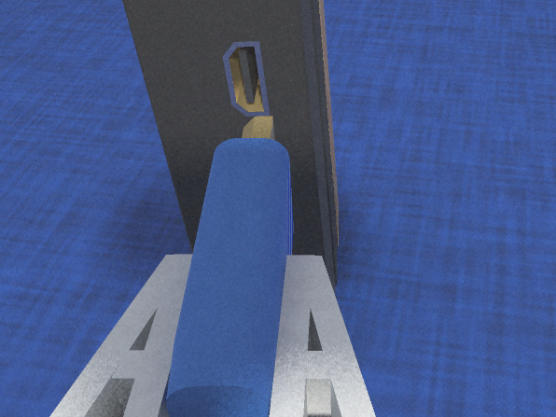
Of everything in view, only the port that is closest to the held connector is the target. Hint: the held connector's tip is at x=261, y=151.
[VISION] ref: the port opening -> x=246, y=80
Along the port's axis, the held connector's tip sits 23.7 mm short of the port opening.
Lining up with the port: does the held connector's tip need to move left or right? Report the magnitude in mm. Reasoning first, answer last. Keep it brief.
Tip at x=261, y=151, port at x=246, y=80
Gap along the axis ≈ 23.7 mm
Pushed straight in, it lands at x=273, y=67
Its miss has a component of 24.8 px right
Scale that way ≈ 5.53 px/mm
Offset = 24.8 / 5.53 = 4.5 mm
Answer: 4.5 mm left
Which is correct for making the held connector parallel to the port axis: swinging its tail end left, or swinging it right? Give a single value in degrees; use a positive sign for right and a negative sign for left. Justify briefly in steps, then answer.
Tip at x=261, y=151
30 mm back along its center line: x=240, y=312
If it were straight, that would be at x=237, y=312
The difference has a component of 3.2 px right
At about 8.41 px/mm, that's 3.2 / 8.41 = 0.4 mm
Its tail end leans asin(0.4 / 30) = 1° that way, so its tip points left
Answer: -1
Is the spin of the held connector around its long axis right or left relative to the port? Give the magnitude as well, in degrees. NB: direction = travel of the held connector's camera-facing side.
3 deg right
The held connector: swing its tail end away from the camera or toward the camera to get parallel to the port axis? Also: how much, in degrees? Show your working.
If it were straight, the held connector would be seen about 40° from end-on
It's seen about 40° from end-on
Its tail end leans 40 - 40 = 0°
Answer: 0 deg
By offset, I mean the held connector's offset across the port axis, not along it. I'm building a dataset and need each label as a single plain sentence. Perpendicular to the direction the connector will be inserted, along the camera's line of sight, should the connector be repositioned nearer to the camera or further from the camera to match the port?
It should be repositioned further from the camera.
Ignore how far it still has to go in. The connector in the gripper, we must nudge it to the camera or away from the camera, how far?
Away from the camera, 3.8 mm.
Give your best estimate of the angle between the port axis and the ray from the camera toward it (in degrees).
35
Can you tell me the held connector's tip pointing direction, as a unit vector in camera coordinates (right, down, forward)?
[-0.03, -0.62, 0.79]
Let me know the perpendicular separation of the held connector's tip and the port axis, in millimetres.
5.9
